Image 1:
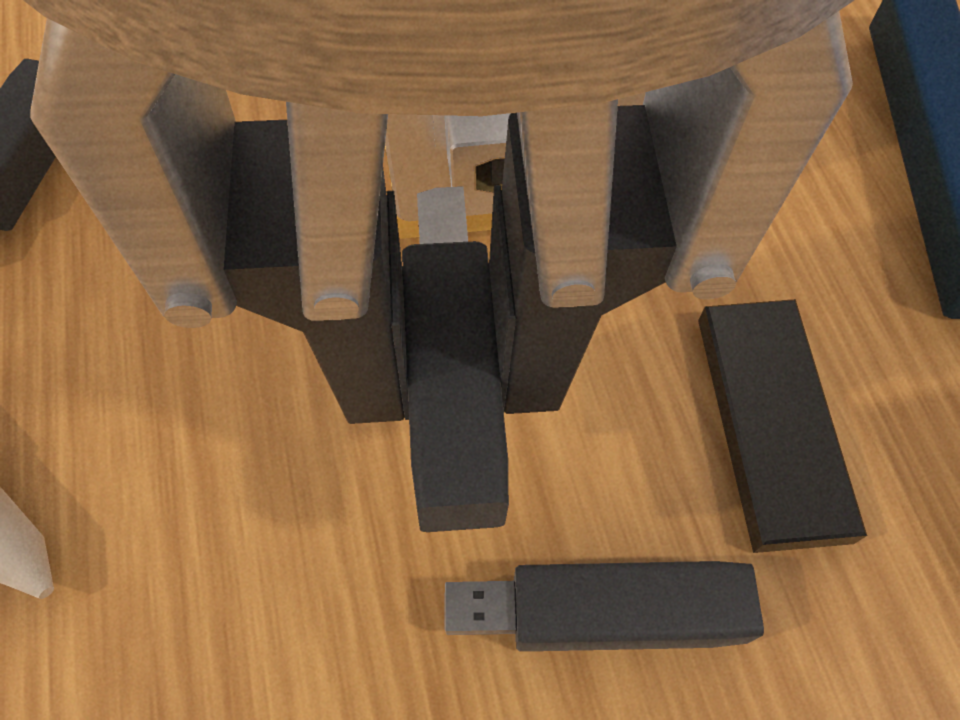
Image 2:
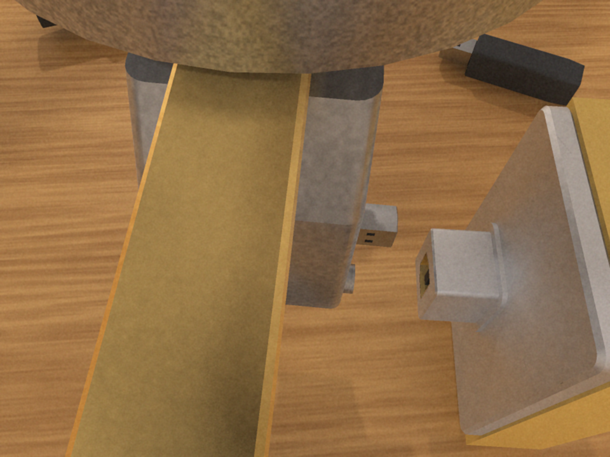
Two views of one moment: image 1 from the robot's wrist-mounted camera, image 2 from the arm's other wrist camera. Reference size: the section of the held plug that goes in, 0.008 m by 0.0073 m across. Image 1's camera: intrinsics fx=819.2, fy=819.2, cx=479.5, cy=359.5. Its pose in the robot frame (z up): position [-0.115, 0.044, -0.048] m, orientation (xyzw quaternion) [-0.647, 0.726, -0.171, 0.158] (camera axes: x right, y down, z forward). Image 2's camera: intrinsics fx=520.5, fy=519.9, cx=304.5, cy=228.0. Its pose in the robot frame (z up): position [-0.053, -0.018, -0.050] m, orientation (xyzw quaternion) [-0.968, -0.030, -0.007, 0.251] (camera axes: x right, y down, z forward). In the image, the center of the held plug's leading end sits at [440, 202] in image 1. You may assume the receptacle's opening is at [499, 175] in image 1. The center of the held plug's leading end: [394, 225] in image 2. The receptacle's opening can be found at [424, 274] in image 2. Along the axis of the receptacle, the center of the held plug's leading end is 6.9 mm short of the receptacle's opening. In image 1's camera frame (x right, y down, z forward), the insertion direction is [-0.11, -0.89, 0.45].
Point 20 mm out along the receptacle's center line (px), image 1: [514, 275]
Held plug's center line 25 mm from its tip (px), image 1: [450, 339]
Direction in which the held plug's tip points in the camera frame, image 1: [-0.08, -0.89, 0.45]
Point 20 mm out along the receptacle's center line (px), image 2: [335, 269]
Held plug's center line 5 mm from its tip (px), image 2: [373, 223]
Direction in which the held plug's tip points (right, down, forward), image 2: [1.00, 0.09, -0.02]
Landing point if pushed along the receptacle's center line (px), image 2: [424, 227]
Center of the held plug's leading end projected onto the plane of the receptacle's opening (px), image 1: [436, 168]
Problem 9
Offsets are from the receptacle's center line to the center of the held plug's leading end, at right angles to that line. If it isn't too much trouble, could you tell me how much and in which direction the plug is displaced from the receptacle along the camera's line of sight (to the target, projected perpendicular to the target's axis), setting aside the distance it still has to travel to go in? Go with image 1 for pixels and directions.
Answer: 4 mm toward the camera
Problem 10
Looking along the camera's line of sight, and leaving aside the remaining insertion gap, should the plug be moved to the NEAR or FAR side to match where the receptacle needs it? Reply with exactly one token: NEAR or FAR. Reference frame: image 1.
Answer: FAR
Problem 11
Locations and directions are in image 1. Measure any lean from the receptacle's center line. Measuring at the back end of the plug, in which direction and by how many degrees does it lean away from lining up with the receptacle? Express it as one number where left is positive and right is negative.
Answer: +2°
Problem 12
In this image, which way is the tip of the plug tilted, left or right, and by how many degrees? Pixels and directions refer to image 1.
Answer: Right, 2 degrees
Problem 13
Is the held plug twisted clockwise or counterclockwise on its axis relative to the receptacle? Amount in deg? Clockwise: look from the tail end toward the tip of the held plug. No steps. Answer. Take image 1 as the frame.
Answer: 2° clockwise
